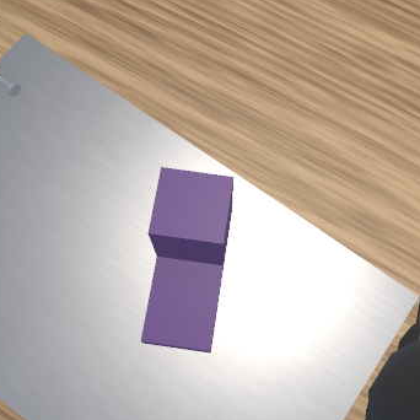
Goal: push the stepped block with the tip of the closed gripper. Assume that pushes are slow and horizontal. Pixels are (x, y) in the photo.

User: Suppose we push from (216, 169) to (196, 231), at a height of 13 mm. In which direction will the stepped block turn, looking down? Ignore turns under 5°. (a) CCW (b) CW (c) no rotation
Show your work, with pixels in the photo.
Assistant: In the photo, it goes mostly down.
The center of mass is at (191, 236). Projected to the push's height, it's at (193, 243).
The push's line passes through the center of mass.
Pushing down, through the center of mass, slides it with almost no turn.
Answer: c
